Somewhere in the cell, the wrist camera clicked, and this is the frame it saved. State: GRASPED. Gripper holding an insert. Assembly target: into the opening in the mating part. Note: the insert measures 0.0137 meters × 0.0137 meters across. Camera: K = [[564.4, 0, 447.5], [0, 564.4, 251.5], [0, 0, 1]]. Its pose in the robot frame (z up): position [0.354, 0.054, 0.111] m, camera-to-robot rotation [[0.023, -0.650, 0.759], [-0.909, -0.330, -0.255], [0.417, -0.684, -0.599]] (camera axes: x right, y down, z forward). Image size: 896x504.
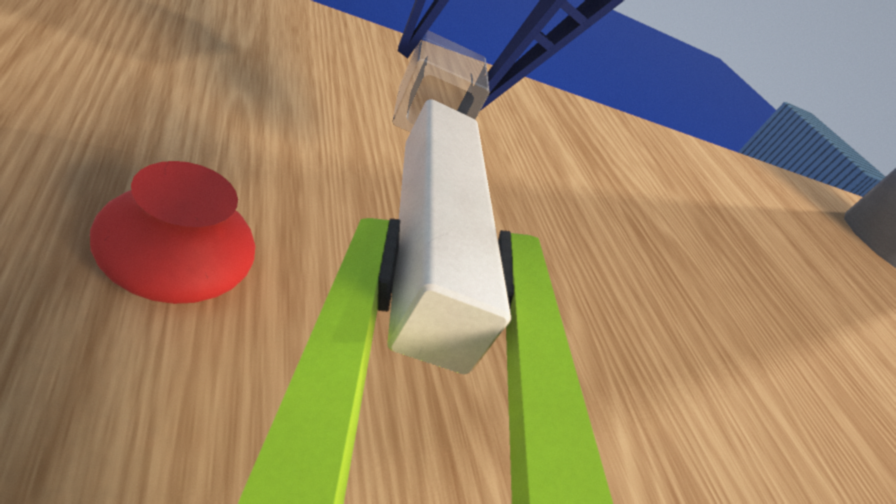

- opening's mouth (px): [439, 107]
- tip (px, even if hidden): [441, 133]
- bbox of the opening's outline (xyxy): [404, 72, 476, 140]
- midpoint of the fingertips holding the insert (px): [448, 239]
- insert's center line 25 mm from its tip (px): [442, 182]
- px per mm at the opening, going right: 3.7
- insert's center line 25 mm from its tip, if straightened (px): [438, 190]
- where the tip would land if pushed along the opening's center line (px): [442, 98]

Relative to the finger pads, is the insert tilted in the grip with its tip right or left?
left

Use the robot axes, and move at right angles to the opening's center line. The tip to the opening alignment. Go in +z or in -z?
-z

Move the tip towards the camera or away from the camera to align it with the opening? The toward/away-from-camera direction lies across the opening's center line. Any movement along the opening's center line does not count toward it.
away

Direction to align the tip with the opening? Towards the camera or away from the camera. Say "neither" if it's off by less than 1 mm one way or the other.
away

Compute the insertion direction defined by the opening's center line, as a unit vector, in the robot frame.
[1.00, 0.00, -0.03]

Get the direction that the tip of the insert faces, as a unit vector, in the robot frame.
[0.99, 0.00, -0.11]

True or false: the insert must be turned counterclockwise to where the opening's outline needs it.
True

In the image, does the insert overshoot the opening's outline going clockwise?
Yes.

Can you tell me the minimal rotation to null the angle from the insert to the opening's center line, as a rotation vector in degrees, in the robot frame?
[0, -5, 0]

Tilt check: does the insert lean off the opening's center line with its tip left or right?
left

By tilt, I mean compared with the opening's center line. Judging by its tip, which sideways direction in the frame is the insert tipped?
Left

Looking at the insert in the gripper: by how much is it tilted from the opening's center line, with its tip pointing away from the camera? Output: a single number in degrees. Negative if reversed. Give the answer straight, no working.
4

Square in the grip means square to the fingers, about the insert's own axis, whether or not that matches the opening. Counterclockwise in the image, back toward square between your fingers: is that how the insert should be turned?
Yes

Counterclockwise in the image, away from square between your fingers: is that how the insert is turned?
No
